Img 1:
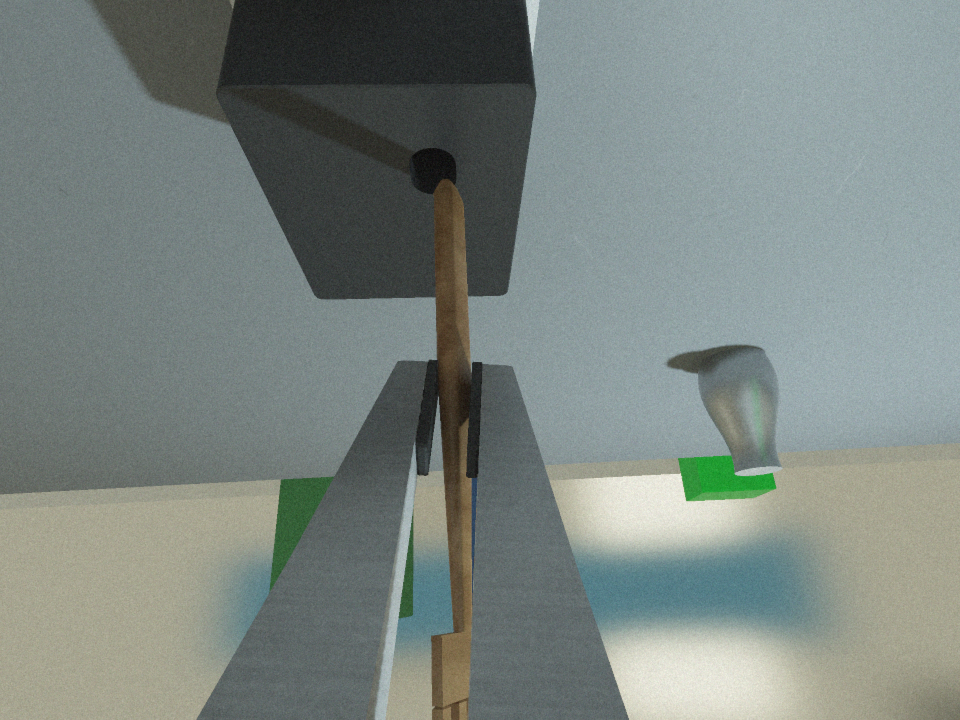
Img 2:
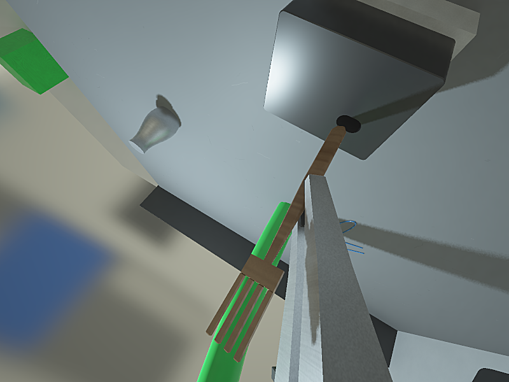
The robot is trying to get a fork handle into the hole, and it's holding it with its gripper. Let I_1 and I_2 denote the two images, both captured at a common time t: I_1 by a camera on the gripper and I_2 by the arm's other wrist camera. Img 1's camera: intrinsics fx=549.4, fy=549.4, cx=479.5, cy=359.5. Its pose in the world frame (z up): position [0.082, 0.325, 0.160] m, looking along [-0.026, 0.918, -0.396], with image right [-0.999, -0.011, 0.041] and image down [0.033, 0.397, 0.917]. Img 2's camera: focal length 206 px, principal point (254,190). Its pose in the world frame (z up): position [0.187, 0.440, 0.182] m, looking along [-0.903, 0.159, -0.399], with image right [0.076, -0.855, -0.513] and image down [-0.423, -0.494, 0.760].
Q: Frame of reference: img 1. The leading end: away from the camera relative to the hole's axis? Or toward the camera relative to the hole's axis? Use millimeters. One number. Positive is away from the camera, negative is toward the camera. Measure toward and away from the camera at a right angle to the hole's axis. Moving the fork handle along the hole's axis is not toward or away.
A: 3
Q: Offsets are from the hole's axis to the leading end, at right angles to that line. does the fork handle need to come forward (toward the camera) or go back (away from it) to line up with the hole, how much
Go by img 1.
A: forward, 3 mm
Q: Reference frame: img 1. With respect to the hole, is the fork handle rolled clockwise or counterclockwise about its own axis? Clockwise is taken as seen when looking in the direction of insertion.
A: counterclockwise
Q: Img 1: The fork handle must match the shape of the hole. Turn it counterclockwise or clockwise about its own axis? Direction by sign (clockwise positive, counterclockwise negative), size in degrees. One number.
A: 28
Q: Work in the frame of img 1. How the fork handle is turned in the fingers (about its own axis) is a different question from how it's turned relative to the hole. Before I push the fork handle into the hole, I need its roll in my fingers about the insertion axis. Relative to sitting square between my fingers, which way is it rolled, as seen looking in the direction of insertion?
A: Counterclockwise
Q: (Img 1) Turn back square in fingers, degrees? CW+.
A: +27°
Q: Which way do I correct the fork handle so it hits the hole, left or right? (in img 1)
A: left
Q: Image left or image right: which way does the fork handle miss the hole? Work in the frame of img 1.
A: Image right
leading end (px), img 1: (448,186)
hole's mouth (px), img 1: (433,172)
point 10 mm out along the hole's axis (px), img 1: (433,205)
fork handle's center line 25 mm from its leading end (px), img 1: (451,271)
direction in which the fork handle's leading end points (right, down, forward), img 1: [-0.05, -0.92, 0.40]
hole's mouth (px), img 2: (348,124)
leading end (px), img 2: (340,127)
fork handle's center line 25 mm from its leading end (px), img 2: (326,153)
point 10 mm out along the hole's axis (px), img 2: (343,134)
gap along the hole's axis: 2 mm
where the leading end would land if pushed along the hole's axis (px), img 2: (341,126)
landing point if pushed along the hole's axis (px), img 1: (448,180)
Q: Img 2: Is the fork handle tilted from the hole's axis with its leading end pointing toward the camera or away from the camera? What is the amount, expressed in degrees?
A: 0 degrees
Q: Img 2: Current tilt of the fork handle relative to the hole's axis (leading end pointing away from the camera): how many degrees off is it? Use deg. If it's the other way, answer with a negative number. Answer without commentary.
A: 0
